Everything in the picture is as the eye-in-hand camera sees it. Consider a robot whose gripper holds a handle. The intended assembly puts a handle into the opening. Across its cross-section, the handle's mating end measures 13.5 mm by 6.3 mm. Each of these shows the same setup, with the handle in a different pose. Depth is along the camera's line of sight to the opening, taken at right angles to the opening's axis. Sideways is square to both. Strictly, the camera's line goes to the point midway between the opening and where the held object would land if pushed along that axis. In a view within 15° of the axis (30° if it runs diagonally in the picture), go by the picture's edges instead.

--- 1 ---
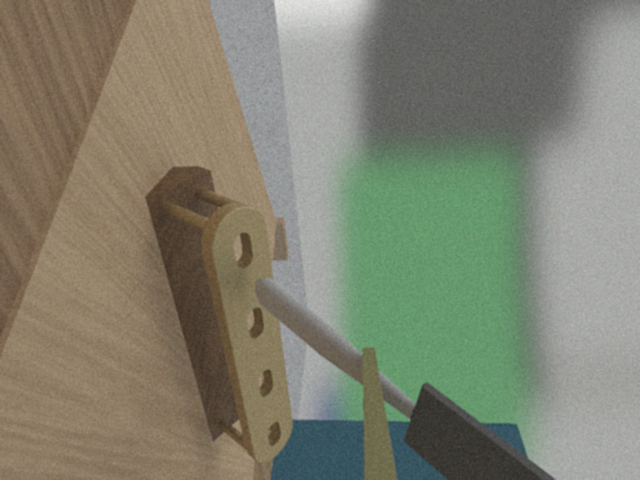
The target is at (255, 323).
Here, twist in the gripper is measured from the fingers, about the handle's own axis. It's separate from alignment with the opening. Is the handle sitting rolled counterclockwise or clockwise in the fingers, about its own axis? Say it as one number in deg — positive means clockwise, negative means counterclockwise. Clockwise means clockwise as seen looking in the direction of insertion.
0
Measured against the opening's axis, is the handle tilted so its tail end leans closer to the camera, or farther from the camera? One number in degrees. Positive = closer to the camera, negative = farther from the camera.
-5
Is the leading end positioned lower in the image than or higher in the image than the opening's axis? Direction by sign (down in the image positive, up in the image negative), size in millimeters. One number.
-14
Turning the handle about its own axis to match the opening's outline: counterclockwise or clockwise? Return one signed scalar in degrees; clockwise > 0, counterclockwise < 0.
0

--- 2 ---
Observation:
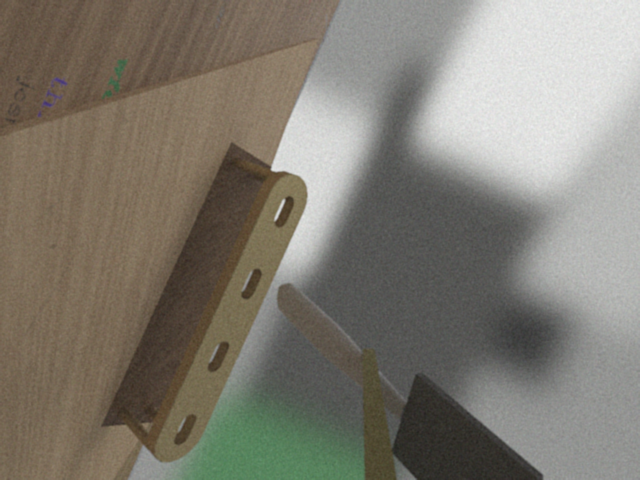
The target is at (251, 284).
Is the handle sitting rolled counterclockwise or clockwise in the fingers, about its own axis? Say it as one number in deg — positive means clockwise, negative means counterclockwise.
16
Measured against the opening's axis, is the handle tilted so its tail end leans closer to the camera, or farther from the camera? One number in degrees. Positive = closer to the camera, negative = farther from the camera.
10
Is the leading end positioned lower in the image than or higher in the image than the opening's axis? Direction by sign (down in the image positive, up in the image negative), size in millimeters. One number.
-3
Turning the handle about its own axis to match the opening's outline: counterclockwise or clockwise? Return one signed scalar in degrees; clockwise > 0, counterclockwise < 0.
25

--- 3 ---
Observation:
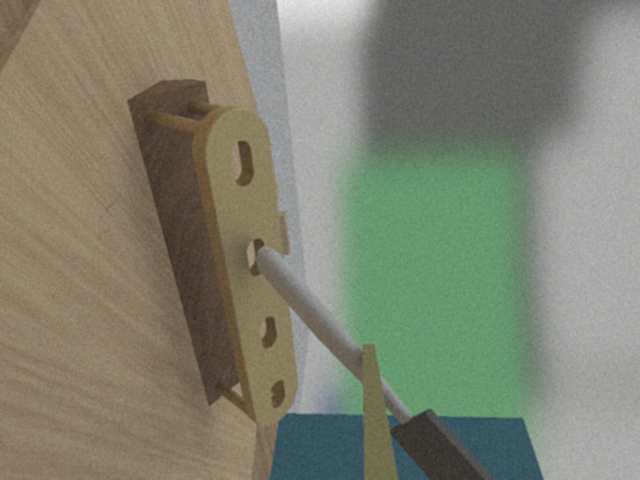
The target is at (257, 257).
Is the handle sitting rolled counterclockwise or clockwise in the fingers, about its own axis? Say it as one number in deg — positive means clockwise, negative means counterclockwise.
-7
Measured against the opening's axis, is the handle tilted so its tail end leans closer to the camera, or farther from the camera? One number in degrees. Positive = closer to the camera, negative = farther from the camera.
-22
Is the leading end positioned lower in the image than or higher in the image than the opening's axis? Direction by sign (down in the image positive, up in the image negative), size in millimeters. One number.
-2
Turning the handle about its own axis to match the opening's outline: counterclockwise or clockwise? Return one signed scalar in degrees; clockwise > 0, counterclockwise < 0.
8

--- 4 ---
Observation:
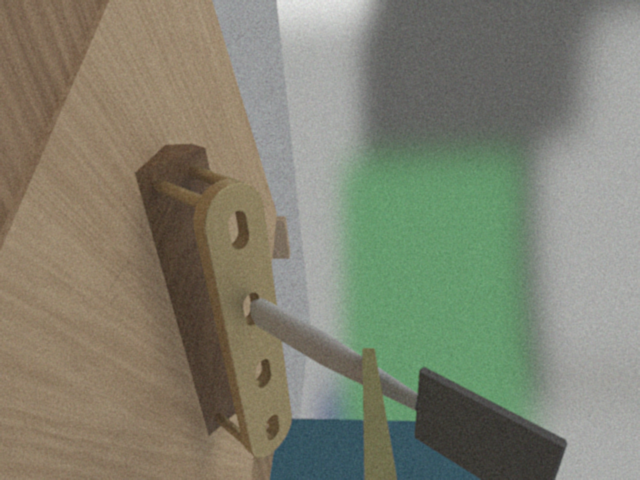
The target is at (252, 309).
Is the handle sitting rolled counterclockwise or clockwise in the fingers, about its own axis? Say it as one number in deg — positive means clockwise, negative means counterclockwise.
0
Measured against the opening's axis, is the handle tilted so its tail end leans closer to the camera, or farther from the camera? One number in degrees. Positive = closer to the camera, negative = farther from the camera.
0
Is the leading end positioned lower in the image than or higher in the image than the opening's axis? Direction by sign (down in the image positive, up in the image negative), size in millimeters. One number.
0
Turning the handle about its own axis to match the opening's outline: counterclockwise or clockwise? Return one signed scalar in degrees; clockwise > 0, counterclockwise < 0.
0

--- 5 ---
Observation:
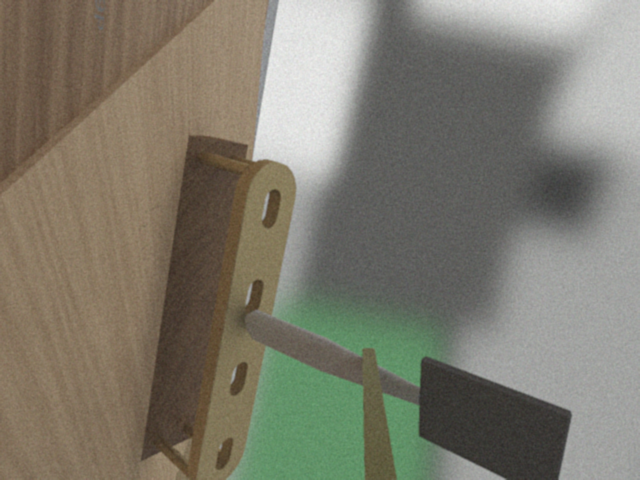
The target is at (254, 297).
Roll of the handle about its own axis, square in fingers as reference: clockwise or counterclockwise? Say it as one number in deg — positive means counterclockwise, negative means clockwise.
-5
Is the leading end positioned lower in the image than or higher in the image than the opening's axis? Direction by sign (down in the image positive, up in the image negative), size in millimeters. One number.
10
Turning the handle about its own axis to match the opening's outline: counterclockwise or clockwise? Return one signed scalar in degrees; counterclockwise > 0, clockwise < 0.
-18

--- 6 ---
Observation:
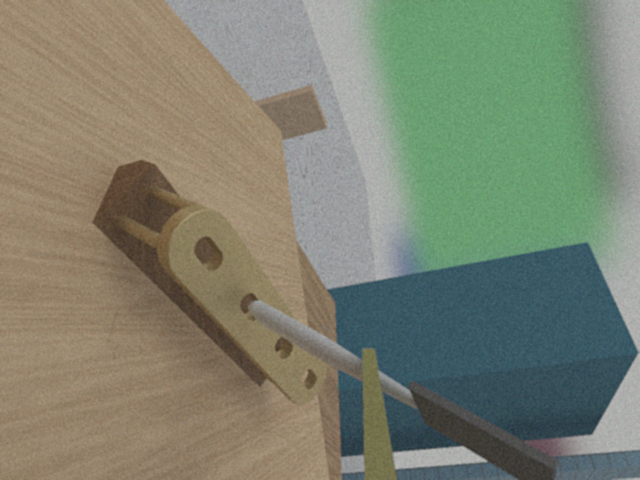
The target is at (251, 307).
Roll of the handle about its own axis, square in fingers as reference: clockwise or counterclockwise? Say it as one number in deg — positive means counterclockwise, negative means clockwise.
24
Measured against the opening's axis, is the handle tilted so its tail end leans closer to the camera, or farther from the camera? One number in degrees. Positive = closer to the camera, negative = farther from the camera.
0
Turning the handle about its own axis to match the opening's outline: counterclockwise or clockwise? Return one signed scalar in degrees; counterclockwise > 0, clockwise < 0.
-1

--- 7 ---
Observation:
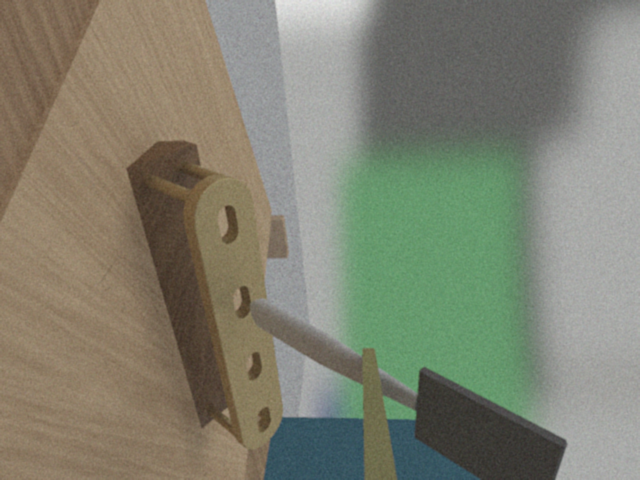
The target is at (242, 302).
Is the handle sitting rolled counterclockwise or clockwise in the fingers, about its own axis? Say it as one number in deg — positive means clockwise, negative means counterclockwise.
0
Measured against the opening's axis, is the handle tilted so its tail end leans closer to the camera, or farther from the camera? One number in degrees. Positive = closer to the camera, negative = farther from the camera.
0
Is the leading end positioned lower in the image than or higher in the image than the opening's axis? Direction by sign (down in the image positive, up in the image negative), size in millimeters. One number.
0
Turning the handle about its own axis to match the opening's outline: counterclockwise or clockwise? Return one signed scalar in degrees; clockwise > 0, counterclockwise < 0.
0

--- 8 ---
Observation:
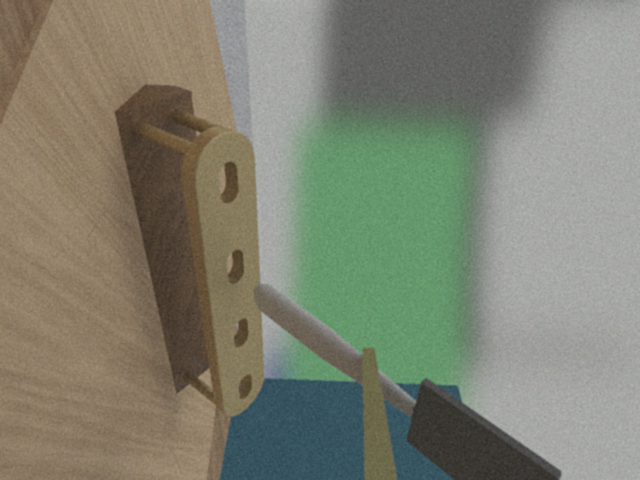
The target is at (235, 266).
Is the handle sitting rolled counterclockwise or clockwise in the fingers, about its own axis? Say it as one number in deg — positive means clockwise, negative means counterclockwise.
1
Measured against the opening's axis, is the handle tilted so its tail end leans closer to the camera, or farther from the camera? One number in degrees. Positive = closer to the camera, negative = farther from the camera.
4
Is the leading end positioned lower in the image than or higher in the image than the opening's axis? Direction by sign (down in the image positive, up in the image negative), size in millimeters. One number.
4
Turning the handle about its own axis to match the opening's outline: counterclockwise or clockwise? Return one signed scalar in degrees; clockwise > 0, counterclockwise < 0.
0
